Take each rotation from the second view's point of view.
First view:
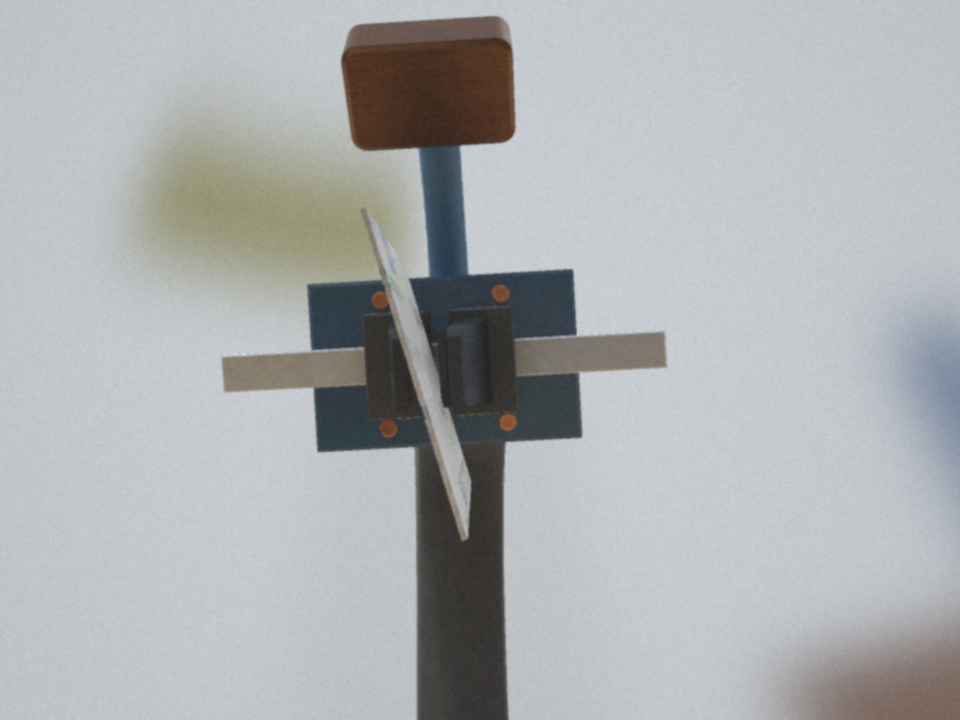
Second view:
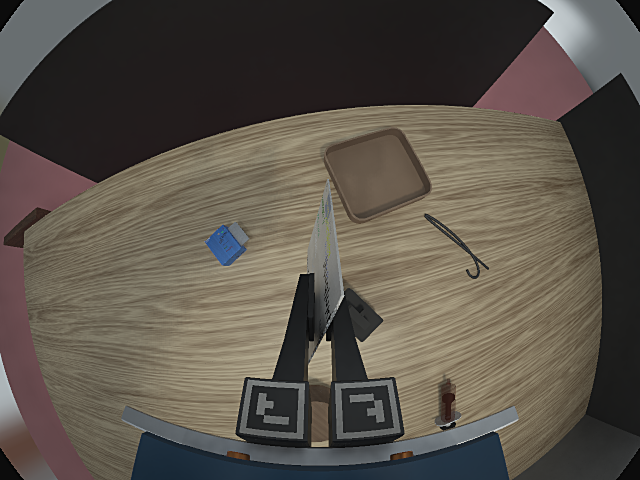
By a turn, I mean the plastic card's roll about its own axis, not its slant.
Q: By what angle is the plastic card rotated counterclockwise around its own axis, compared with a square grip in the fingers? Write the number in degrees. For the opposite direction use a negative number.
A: -14
